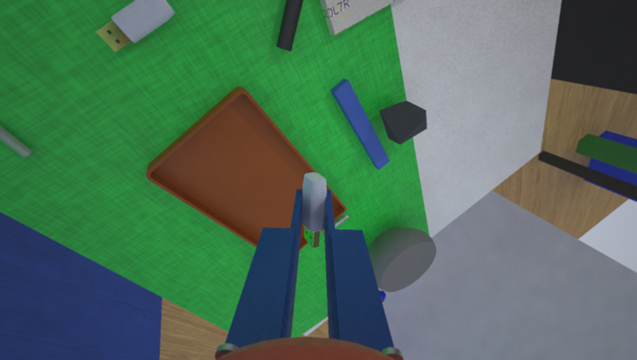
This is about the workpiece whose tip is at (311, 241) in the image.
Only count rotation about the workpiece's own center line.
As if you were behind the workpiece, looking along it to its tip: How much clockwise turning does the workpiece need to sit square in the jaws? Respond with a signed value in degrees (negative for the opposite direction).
27.3
